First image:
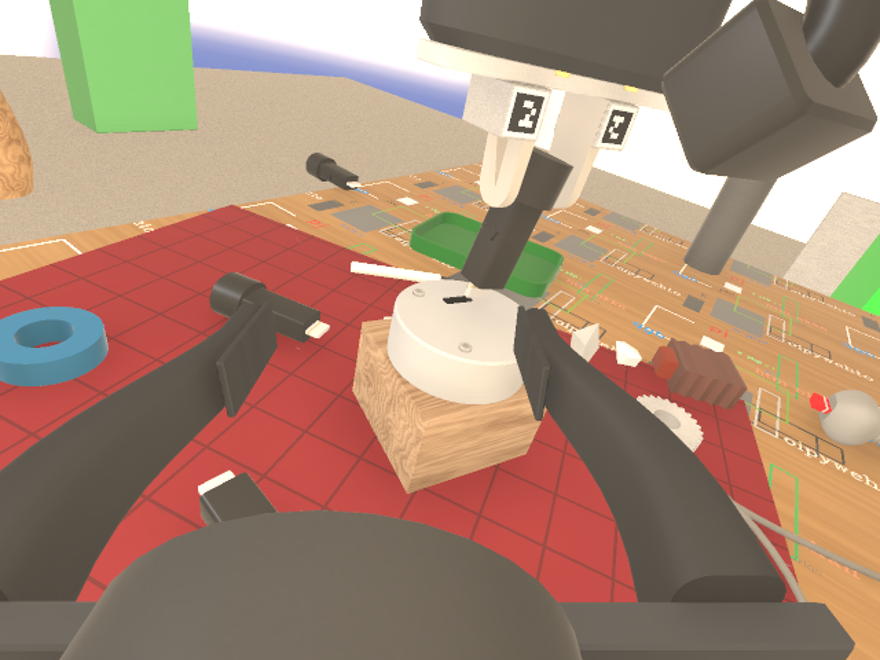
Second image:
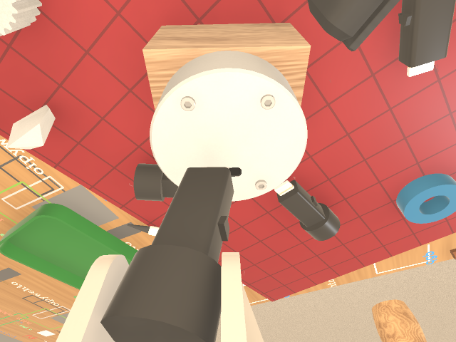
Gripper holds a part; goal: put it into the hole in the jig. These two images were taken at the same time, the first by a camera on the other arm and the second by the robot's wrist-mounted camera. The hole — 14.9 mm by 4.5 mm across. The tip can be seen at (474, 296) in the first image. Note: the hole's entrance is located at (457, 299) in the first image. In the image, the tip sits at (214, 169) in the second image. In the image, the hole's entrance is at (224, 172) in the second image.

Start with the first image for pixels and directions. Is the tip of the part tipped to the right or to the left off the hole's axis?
left
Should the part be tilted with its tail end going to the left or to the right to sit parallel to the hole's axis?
left
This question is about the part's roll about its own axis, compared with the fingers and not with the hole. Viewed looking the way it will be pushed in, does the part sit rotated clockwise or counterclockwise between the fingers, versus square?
counterclockwise
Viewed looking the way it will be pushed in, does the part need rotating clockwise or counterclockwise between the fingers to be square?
clockwise
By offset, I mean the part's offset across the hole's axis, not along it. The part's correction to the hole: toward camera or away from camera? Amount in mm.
Away from camera, 2 mm.
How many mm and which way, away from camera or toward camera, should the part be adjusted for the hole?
2 mm away from the camera.
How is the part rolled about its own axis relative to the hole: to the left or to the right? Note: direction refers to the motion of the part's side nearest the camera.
right
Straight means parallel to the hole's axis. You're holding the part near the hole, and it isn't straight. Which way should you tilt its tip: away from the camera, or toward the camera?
away
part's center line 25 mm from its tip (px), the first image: (497, 248)
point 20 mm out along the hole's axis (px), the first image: (467, 262)
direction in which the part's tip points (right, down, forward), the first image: [-0.37, 0.81, 0.45]
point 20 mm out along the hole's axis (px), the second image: (224, 203)
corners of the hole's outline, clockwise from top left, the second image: (208, 168), (240, 168), (240, 175), (208, 176)
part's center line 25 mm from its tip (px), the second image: (200, 211)
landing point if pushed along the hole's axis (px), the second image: (214, 161)
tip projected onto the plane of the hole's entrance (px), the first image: (471, 306)
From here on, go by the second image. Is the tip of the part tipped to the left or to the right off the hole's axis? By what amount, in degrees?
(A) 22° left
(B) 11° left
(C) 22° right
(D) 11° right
D
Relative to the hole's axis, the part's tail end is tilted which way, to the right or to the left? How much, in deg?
11° left
